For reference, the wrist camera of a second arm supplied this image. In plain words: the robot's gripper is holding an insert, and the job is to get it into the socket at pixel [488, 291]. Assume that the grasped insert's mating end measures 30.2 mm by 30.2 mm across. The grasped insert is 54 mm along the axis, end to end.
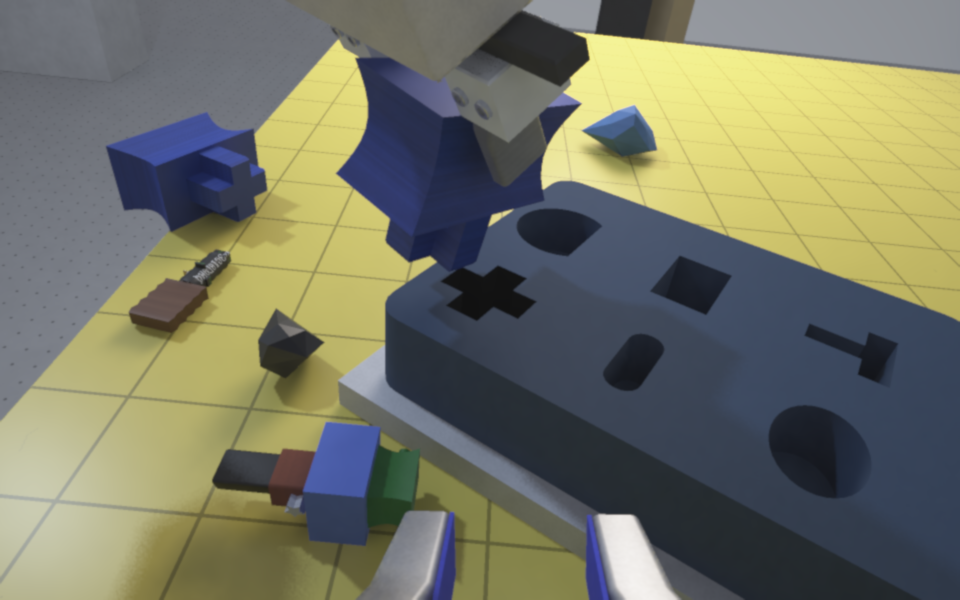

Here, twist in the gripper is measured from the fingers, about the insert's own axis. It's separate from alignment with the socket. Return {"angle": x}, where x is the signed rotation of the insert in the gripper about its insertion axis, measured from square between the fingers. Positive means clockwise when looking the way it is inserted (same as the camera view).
{"angle": -5.4}
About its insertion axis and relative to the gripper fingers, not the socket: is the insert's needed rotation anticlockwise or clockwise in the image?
clockwise
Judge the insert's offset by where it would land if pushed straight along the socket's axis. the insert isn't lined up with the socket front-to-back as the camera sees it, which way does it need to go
forward, toward the camera
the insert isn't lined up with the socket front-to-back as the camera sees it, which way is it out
back, away from the camera
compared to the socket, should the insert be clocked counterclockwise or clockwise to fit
counterclockwise
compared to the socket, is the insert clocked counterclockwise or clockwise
clockwise
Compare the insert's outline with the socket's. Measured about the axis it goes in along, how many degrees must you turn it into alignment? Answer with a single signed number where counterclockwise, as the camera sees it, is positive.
+10.0 degrees
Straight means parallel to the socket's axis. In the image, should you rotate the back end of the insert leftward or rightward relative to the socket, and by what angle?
Leftward, 11.0°
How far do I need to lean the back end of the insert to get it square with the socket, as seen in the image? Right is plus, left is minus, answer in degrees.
-11.0°
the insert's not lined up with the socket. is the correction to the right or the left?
to the right
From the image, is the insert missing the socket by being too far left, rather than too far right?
Yes
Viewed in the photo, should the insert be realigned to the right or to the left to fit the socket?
Right
